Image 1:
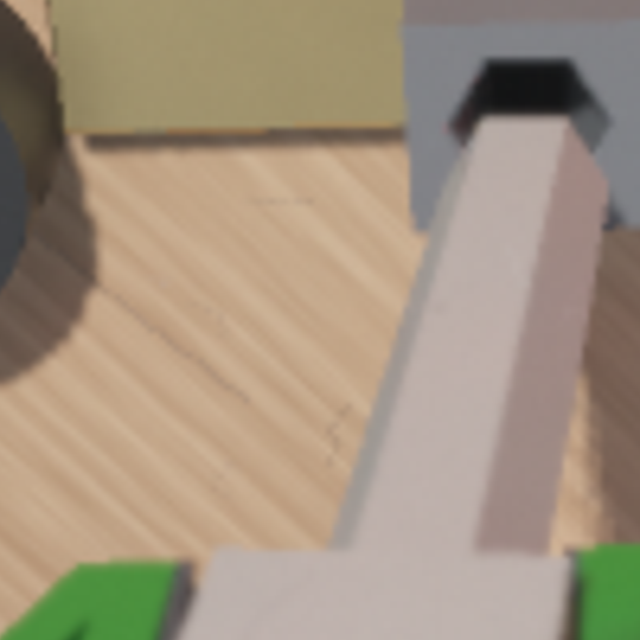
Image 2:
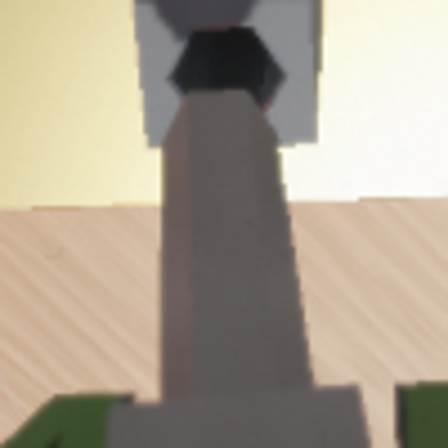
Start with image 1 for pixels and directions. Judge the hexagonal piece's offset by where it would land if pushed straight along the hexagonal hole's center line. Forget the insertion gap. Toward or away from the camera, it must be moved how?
Away from the camera
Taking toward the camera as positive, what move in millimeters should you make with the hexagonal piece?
-1.2 mm
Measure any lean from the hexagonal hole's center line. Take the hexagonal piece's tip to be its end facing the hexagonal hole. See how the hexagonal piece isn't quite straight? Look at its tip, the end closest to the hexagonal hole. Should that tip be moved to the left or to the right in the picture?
Left
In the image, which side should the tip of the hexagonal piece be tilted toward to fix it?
Left
